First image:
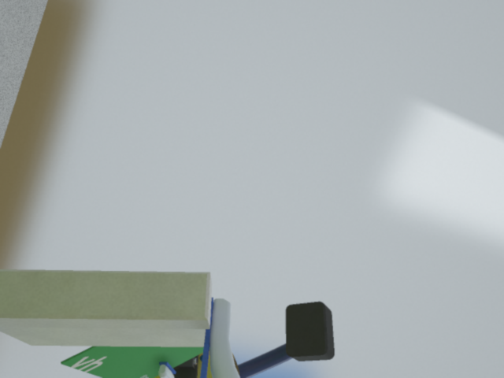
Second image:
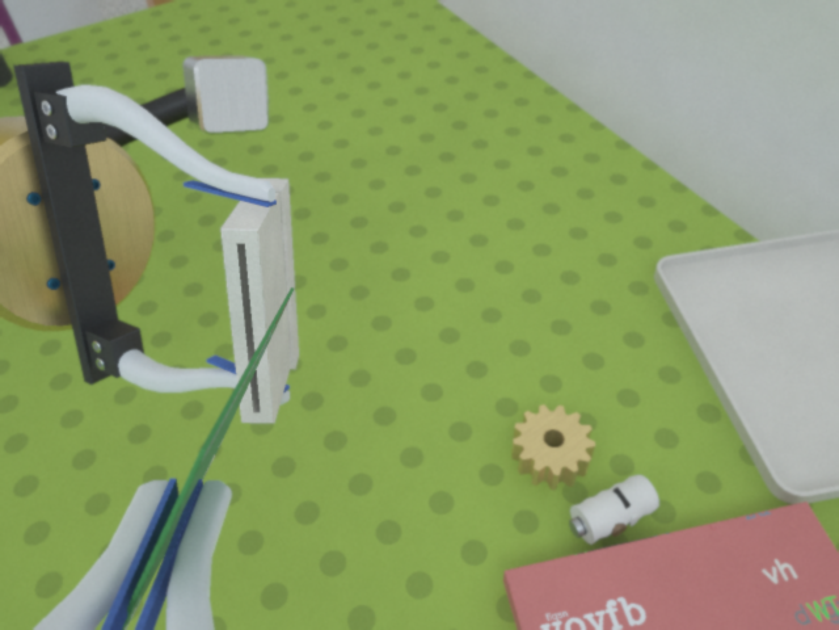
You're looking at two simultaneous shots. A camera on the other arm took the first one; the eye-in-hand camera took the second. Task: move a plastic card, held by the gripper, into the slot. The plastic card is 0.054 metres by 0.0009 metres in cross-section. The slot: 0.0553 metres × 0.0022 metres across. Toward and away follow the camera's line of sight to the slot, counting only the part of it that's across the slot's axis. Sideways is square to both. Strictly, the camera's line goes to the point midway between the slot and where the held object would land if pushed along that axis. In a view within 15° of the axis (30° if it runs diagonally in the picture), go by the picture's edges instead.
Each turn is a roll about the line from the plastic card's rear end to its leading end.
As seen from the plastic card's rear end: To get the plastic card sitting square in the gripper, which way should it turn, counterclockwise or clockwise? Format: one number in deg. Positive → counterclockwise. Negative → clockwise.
26.0
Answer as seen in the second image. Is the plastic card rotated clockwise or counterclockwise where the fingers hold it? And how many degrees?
clockwise, 26.0 deg
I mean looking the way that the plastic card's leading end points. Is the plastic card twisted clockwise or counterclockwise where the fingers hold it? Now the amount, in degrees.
clockwise, 26.0 deg
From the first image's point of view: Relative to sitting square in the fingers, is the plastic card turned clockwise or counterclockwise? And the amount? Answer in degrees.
counterclockwise, 26.0 deg
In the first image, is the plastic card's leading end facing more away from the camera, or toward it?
toward
